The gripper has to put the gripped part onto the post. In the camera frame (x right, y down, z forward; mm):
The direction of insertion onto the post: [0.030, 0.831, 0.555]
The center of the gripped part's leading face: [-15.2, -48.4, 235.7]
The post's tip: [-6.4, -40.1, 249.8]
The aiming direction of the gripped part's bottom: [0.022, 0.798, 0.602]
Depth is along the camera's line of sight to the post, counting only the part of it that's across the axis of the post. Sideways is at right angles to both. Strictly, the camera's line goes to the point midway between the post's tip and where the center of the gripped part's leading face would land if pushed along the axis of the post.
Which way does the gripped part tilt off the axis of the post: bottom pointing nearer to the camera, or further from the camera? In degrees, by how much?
3° further

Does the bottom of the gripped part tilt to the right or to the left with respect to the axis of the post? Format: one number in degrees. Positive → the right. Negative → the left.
0

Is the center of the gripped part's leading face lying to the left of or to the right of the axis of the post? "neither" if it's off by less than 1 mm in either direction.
Left

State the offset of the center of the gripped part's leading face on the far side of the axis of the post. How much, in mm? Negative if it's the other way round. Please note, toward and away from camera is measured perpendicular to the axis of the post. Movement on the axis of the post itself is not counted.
-6.6
